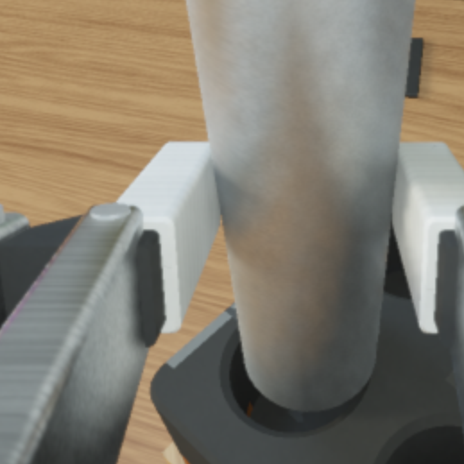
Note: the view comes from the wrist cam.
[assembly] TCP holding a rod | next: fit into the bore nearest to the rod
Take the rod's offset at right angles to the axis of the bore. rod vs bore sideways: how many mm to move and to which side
3.9 mm, left
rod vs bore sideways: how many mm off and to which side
3.9 mm, right
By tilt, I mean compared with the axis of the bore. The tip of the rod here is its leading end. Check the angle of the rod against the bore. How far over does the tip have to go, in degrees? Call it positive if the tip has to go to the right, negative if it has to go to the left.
+4°
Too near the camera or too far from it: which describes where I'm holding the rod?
Too far from it.
